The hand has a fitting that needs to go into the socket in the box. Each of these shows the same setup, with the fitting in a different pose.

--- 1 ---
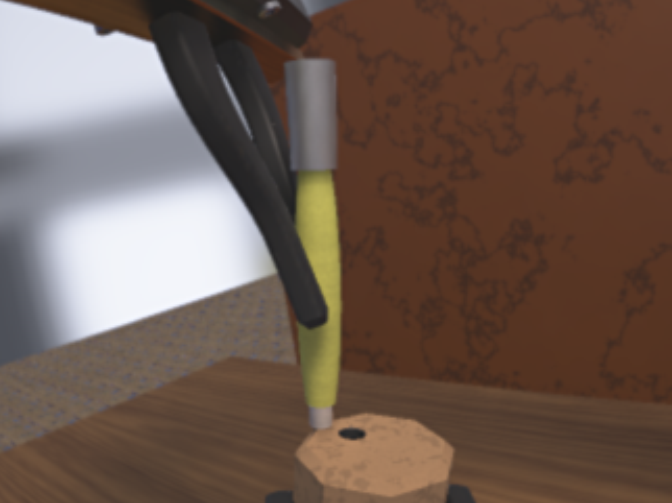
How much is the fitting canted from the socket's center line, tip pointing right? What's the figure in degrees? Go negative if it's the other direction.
+3
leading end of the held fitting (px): (321, 424)
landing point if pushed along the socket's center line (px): (320, 430)
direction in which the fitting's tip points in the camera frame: [0.05, 0.97, 0.25]

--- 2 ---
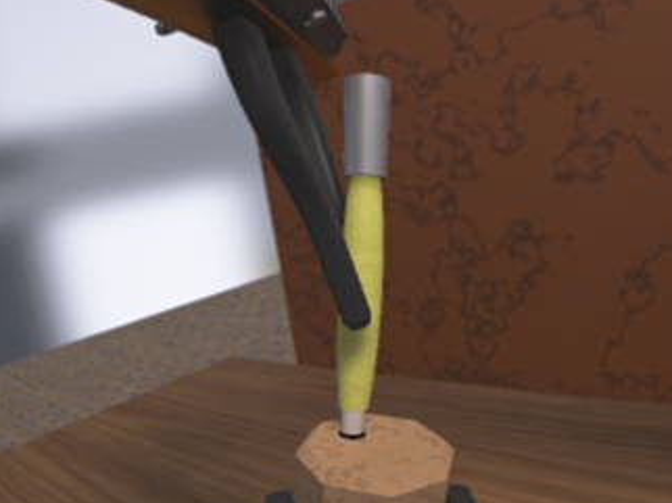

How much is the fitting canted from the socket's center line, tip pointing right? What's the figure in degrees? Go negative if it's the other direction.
-1
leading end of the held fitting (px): (351, 431)
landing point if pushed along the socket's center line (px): (351, 433)
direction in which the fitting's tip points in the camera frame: [-0.04, 1.00, 0.09]

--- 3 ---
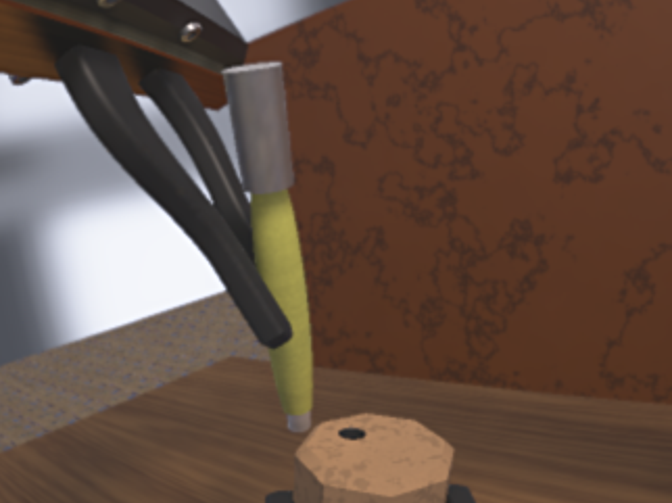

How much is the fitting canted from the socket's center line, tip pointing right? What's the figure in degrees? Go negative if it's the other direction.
+6
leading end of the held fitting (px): (299, 425)
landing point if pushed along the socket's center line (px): (299, 428)
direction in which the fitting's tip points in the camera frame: [0.13, 0.88, 0.46]

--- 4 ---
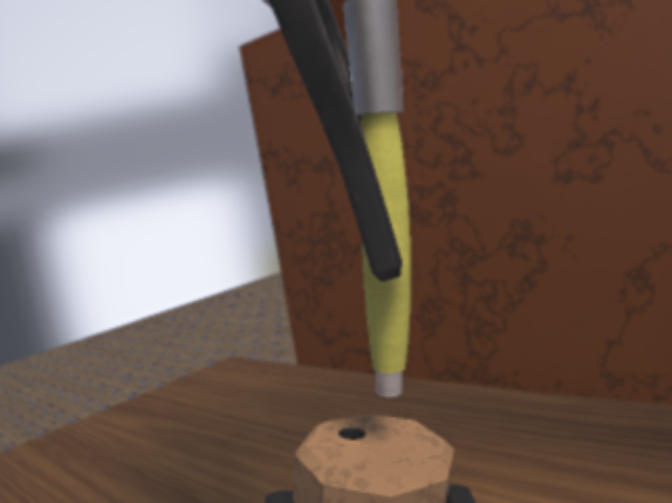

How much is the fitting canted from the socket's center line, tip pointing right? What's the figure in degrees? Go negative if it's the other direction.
+4
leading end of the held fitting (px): (389, 392)
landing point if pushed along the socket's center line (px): (384, 446)
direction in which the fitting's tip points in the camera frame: [0.08, 0.97, 0.25]

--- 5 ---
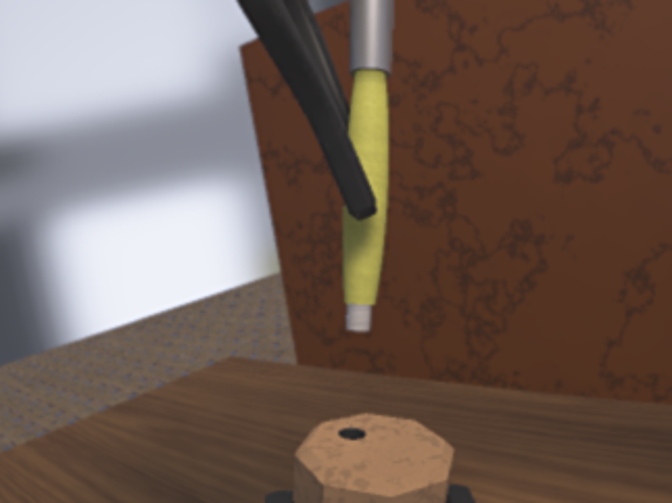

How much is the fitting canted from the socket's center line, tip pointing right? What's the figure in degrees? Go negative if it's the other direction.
-2
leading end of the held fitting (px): (357, 329)
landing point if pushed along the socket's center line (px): (352, 428)
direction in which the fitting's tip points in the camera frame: [-0.06, 1.00, 0.07]

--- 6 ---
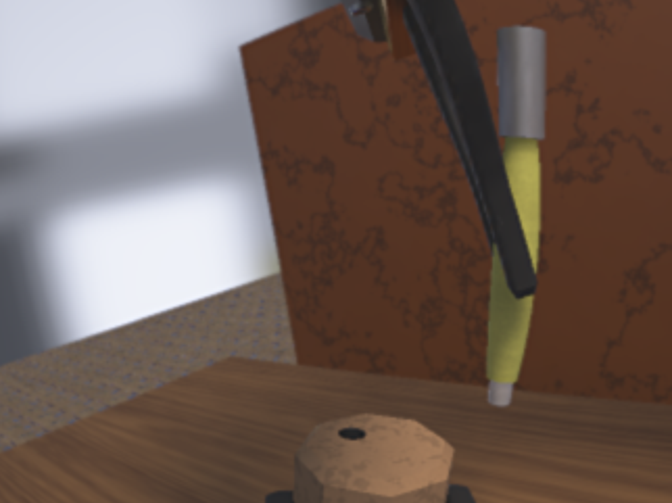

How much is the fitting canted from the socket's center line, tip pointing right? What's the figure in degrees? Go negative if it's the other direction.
0
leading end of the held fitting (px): (498, 401)
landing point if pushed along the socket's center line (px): (492, 440)
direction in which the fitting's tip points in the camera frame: [0.00, 0.97, 0.25]

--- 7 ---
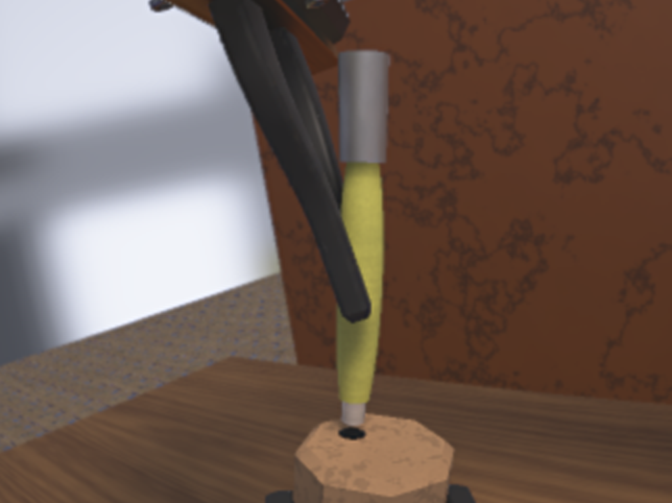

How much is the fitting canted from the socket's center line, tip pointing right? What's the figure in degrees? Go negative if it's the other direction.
0
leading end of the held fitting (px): (352, 420)
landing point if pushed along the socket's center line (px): (352, 433)
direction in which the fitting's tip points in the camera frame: [0.00, 0.97, 0.25]

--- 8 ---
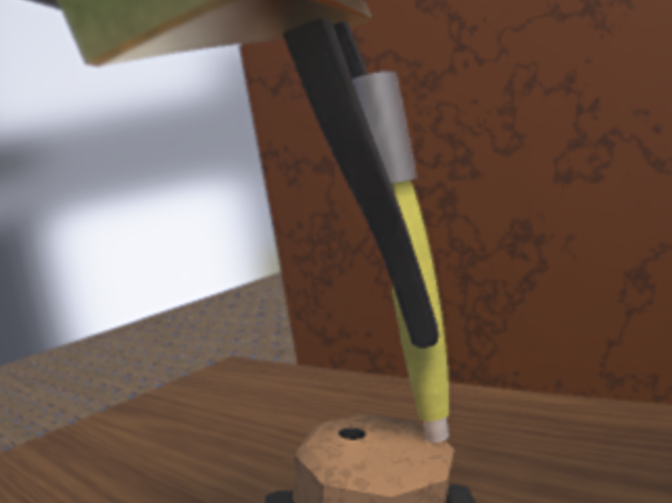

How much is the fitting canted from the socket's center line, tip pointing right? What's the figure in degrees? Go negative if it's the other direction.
+13
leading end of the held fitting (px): (437, 437)
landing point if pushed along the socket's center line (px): (436, 440)
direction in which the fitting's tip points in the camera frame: [0.21, 0.96, 0.16]
